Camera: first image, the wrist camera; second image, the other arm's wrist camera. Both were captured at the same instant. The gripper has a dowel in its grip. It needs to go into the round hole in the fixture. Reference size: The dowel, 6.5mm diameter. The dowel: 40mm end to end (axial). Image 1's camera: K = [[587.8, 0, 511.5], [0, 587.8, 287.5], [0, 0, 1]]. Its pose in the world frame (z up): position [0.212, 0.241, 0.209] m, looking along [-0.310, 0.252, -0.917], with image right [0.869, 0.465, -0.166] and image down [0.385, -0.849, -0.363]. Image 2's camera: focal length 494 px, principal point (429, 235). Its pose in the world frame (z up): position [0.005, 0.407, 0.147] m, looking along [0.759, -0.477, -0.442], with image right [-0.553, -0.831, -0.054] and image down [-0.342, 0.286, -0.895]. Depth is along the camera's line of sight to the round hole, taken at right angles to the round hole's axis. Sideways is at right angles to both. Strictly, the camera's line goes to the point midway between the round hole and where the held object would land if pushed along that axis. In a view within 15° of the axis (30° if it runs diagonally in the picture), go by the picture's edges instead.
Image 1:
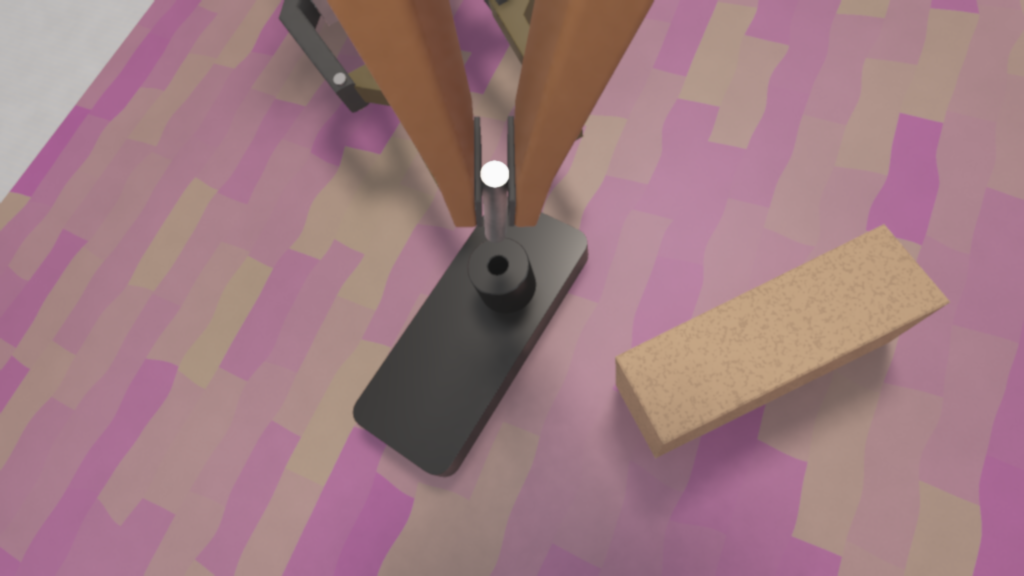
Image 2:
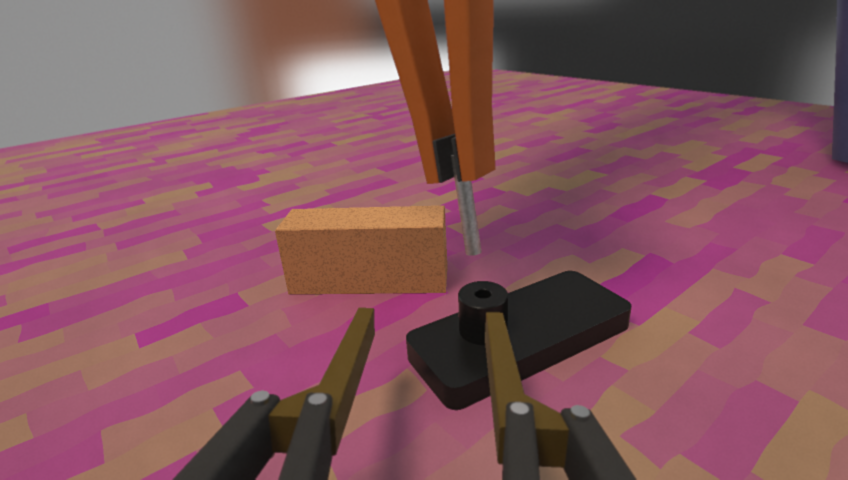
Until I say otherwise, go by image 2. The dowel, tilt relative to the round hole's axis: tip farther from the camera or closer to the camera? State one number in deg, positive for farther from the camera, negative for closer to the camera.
-10.4
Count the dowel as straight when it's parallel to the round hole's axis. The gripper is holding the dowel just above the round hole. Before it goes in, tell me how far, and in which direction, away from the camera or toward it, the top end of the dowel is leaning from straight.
10.4 degrees, away from the camera
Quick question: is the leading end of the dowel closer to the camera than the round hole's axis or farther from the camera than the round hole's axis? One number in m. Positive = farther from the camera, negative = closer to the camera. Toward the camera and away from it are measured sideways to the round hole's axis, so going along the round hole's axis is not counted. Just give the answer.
0.000
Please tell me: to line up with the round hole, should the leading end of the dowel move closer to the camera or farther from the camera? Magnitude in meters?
0.000 m
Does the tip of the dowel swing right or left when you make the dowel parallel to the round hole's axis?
Left
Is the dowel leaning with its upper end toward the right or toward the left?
Its upper end is leaning toward the left.
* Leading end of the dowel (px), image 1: (495, 232)
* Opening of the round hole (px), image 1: (497, 265)
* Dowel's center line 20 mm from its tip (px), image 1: (495, 207)
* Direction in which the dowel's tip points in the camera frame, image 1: [-0.02, 0.26, 0.97]
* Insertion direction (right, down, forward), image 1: [0.17, 0.36, 0.92]
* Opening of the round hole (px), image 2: (482, 293)
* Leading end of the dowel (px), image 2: (473, 252)
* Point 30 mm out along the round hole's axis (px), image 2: (482, 230)
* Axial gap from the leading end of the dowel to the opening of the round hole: 0.020 m
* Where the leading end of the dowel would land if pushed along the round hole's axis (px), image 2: (474, 294)
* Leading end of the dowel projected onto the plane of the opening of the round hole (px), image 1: (507, 259)
